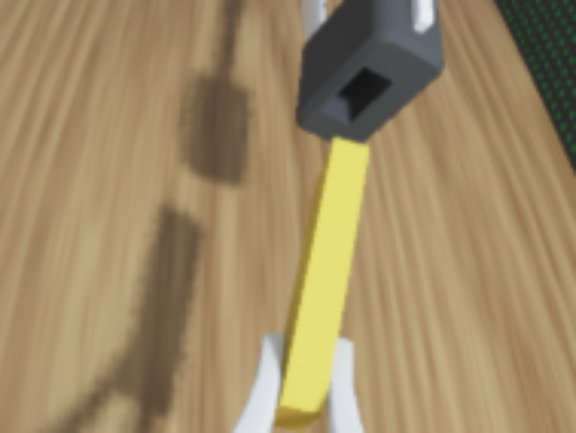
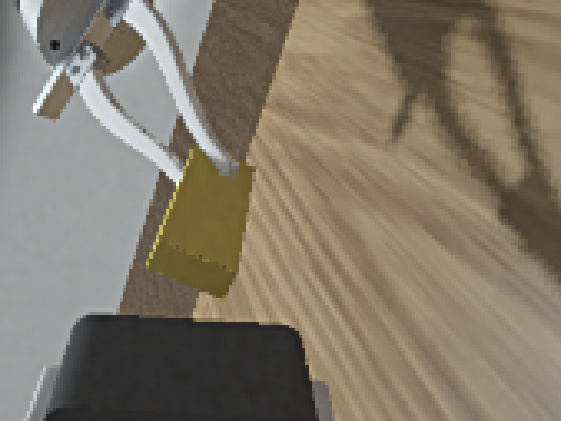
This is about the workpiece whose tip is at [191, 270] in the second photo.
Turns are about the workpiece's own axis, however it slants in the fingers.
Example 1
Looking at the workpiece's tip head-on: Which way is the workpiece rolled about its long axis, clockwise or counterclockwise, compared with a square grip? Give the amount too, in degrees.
counterclockwise, 11°
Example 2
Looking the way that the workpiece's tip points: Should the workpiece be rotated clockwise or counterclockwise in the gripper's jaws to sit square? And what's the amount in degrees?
counterclockwise, 11°
